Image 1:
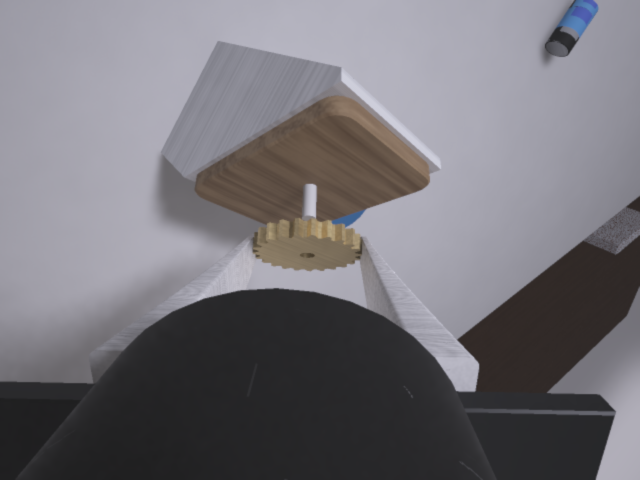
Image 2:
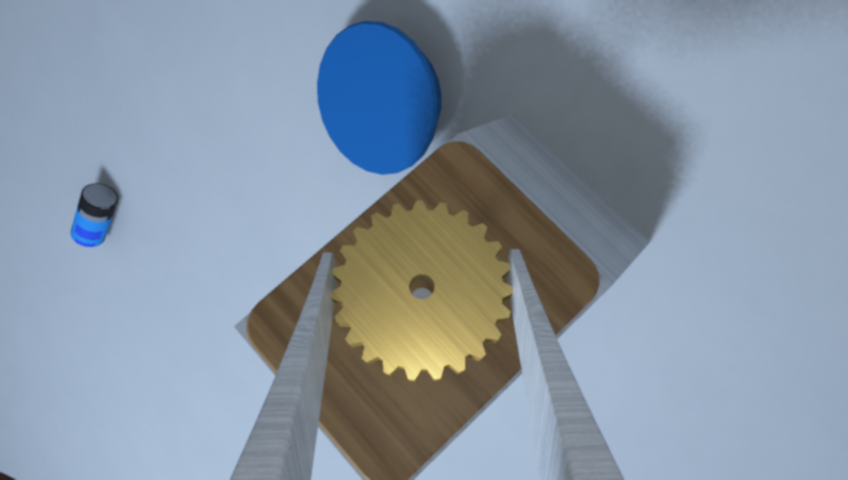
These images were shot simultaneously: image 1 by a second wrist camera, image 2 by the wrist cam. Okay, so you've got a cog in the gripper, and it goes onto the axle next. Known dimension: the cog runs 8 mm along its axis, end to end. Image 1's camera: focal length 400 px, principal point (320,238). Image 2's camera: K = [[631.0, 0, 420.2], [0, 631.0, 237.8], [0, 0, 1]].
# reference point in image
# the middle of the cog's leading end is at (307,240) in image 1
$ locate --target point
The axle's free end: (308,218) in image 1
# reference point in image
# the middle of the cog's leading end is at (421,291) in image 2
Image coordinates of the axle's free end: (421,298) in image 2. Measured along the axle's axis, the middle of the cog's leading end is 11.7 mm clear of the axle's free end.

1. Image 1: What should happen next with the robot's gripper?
It's lined up and straight, so push it straight on.
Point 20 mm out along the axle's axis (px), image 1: (307,256)
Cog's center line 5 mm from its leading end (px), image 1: (307,249)
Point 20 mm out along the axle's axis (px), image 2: (421,286)
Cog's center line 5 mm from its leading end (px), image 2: (421,288)
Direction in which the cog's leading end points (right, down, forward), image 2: [0.01, 0.28, 0.96]
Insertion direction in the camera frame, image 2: [0.00, 0.27, 0.96]
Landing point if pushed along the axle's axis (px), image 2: (422,299)
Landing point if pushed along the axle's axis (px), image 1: (308,218)
